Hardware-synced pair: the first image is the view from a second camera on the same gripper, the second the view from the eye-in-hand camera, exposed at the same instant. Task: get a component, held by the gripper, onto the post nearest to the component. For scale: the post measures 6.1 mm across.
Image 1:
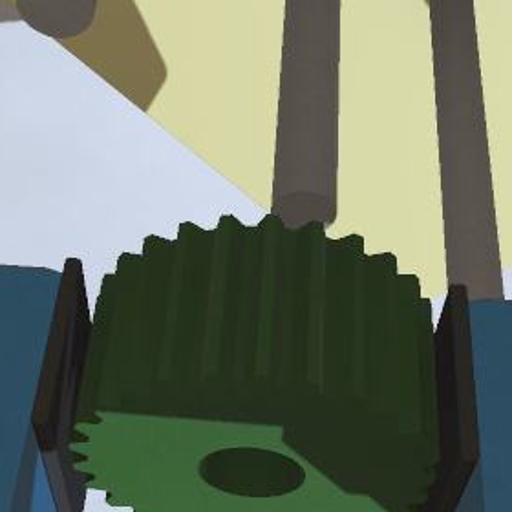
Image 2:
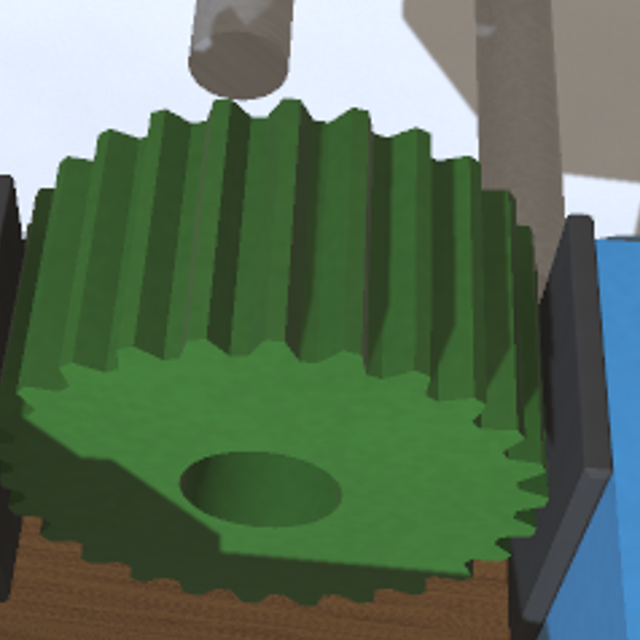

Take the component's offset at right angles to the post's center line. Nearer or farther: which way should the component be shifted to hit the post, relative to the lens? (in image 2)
Nearer
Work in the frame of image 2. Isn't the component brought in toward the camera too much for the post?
No
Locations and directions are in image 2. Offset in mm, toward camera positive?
-1 mm
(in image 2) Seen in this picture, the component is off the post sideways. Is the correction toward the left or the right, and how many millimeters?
Toward the left, 3 mm
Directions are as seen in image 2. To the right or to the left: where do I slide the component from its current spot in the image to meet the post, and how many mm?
To the left, 3 mm
